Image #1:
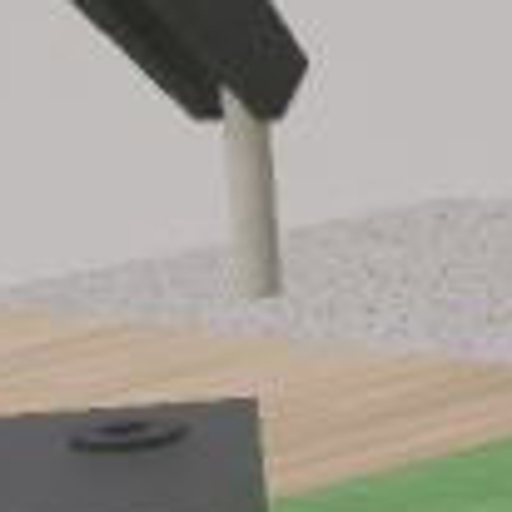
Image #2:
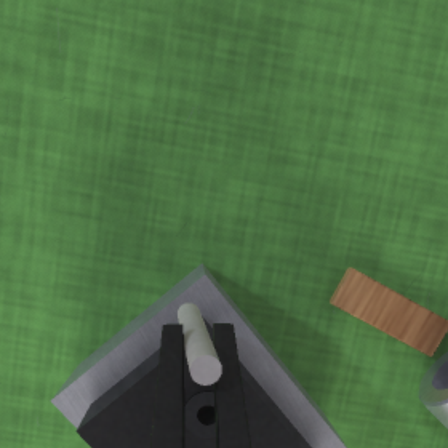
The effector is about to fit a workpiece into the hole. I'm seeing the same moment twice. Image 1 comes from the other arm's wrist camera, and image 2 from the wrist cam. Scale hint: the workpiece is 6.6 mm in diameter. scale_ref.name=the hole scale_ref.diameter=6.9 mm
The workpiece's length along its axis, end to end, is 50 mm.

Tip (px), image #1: (259, 293)
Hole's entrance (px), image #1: (126, 429)
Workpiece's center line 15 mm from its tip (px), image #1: (252, 192)
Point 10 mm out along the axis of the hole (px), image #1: (119, 356)
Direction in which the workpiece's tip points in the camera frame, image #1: [0.09, 0.94, 0.34]
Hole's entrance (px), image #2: (207, 415)
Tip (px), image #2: (188, 314)
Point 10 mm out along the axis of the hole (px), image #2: (208, 426)
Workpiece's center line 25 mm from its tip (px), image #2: (195, 337)
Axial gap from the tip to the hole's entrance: 12.2 mm
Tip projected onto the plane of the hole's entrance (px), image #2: (188, 307)
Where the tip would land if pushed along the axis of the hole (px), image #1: (266, 375)
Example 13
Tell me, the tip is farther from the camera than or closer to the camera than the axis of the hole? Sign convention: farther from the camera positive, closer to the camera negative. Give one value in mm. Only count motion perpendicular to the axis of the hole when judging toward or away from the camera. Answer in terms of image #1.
29.4
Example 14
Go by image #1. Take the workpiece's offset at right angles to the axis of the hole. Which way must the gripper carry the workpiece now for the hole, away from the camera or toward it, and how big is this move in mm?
Toward the camera, 29.4 mm.
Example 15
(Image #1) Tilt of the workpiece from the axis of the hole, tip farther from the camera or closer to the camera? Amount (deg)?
6° farther
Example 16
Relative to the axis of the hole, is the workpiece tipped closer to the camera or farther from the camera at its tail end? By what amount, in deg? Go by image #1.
6° closer
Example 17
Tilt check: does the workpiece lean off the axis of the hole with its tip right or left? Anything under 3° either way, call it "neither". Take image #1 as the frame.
neither
